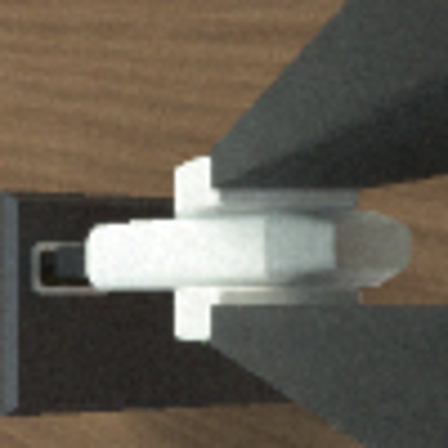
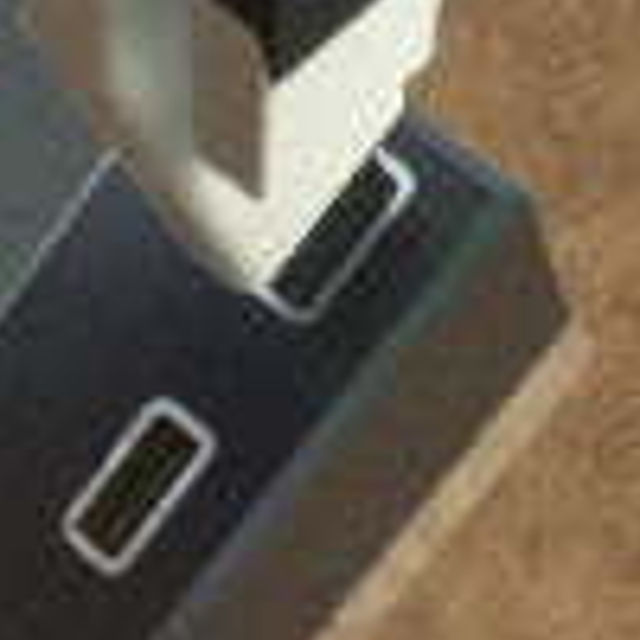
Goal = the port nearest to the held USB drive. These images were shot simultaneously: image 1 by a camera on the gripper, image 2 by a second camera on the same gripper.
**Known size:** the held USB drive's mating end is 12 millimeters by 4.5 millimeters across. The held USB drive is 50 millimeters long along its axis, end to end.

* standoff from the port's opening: 2 mm
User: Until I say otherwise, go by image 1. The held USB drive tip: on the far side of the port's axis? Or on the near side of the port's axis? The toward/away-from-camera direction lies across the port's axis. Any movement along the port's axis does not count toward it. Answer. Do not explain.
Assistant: far side
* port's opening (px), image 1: [73, 268]
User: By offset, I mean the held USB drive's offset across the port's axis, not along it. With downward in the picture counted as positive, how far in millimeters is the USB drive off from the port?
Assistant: -1 mm
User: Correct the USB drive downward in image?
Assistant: Yes
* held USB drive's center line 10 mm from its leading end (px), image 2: [297, 183]
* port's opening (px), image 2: [329, 231]
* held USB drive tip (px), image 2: [324, 235]
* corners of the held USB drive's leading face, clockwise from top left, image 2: [352, 158], [393, 189], [297, 311], [258, 279]
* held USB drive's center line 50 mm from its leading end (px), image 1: [371, 245]
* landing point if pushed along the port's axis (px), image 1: [77, 262]
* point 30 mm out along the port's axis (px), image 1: [225, 261]
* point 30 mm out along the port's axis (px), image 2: [222, 66]
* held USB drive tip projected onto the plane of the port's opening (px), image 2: [331, 245]
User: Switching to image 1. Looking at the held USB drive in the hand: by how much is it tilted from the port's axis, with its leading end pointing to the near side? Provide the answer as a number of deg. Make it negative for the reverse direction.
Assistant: -2
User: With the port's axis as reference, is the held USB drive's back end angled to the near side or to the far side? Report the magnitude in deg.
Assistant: near side, 2°
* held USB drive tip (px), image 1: [88, 261]
